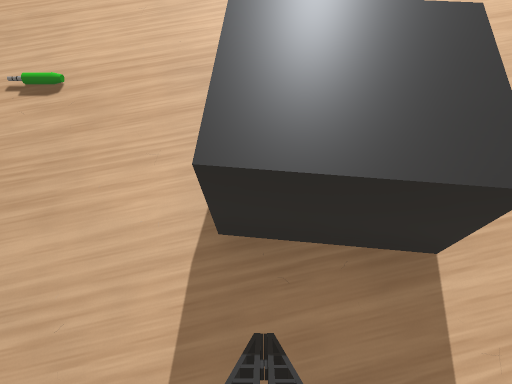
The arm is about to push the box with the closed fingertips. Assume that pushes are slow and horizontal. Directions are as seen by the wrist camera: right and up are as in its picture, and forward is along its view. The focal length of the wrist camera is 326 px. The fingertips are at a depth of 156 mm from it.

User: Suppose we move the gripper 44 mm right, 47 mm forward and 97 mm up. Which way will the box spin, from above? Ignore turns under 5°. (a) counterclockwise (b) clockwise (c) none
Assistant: c

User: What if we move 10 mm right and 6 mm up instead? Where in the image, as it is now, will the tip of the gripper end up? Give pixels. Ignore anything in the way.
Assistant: [284, 324]

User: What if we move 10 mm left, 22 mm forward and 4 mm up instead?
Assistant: [244, 313]
